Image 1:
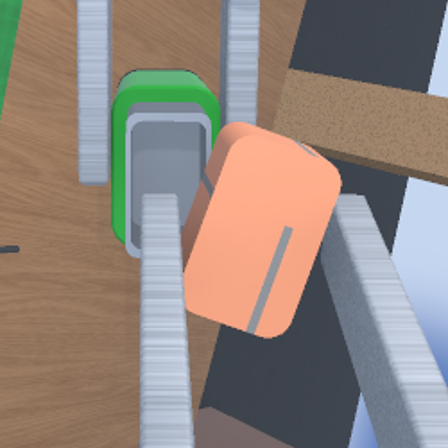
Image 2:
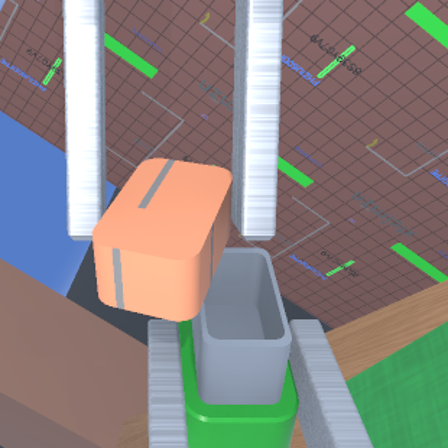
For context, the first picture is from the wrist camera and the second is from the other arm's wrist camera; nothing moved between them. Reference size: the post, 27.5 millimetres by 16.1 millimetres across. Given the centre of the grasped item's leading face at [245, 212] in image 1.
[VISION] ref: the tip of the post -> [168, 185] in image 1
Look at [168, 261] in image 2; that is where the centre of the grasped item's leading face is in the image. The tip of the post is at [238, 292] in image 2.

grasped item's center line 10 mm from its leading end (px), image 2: [167, 220]
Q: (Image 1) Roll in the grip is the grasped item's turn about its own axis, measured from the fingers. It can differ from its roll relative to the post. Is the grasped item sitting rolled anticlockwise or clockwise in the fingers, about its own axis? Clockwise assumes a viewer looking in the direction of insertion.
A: clockwise
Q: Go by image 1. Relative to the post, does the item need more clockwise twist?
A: No.
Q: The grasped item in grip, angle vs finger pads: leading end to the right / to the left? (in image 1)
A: left
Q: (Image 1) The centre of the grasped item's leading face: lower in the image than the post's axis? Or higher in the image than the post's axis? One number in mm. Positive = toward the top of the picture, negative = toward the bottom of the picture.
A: -4
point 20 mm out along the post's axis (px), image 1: [172, 214]
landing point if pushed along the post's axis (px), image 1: [242, 205]
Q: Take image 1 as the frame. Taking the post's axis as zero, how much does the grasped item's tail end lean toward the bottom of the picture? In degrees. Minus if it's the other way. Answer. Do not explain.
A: 1
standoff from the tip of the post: 5 mm
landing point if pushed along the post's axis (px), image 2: [167, 279]
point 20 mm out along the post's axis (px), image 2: [248, 209]
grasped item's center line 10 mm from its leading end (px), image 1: [255, 229]
